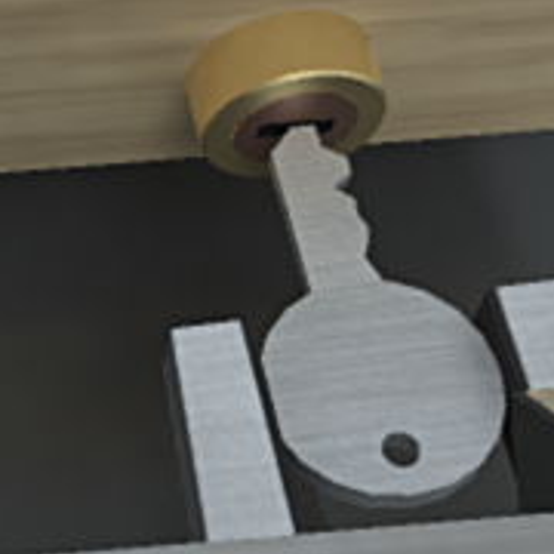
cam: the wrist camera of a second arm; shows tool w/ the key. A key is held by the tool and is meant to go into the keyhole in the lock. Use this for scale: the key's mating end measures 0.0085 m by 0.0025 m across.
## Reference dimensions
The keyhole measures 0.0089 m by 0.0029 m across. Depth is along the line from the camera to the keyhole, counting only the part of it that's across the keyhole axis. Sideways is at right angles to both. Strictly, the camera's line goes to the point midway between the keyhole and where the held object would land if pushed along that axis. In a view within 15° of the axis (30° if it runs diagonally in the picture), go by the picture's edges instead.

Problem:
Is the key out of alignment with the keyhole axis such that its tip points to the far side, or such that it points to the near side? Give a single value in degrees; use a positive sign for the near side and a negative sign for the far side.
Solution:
-0.1
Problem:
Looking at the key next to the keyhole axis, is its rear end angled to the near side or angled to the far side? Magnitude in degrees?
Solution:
Near side, 0.1 degrees
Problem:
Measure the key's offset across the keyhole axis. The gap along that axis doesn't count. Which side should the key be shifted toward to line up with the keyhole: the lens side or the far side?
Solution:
the far side
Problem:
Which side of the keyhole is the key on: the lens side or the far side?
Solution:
the lens side
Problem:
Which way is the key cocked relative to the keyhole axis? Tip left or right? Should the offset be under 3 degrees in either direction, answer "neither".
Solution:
neither
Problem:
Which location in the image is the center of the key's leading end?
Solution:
(300, 132)
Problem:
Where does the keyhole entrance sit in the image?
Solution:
(295, 128)
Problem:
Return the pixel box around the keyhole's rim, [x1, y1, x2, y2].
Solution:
[254, 118, 336, 138]
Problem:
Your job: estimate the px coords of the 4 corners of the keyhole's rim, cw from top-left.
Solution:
(260, 124), (336, 118), (329, 132), (254, 138)
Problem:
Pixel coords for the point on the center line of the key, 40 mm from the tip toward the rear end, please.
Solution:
(395, 450)
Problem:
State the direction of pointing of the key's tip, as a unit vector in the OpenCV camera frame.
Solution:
[-0.11, -0.83, 0.54]
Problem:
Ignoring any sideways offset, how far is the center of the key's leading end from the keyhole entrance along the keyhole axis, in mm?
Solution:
1.4 mm
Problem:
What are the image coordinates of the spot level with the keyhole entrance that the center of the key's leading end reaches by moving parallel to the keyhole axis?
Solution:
(297, 122)
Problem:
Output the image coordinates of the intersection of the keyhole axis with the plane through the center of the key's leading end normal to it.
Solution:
(298, 138)
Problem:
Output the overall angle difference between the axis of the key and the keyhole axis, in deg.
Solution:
0.1 degrees
